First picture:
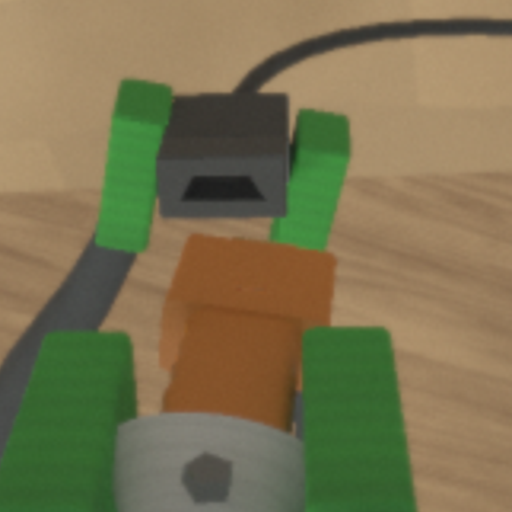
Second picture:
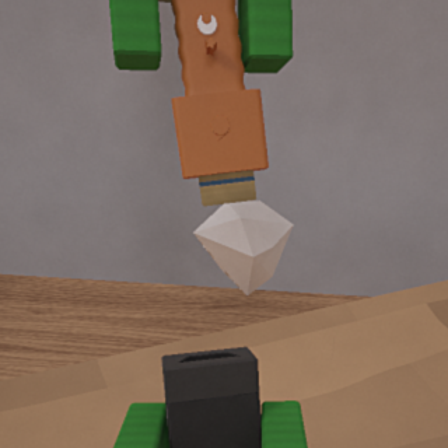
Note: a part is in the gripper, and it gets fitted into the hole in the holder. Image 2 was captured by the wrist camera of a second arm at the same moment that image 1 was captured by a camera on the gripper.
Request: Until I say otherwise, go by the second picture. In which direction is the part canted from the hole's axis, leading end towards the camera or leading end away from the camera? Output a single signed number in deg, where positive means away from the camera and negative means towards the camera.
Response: 0.6

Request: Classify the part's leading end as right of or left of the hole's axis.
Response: Right

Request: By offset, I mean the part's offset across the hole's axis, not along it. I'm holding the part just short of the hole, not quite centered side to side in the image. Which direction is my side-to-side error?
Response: Rightward.

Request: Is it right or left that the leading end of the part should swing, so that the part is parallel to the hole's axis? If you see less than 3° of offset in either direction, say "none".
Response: Left

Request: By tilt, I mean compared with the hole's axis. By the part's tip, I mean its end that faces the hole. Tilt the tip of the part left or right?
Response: Left

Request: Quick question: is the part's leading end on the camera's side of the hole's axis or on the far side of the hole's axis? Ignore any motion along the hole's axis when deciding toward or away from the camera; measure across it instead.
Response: Far side

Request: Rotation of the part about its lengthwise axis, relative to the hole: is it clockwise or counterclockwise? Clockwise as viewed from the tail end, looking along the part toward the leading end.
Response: Clockwise
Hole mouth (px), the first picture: (221, 188)
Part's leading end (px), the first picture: (263, 251)
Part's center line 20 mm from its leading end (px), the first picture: (241, 352)
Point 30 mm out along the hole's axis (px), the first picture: (204, 304)
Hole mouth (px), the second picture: (208, 356)
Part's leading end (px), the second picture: (229, 203)
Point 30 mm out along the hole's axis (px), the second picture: (196, 193)
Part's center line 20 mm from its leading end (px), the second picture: (214, 91)
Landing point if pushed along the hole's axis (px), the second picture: (237, 345)
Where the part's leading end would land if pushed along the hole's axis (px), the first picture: (270, 149)

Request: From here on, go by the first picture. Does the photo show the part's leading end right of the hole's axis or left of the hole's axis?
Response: Right

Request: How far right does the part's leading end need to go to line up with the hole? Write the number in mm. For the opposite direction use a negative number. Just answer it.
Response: -5.9
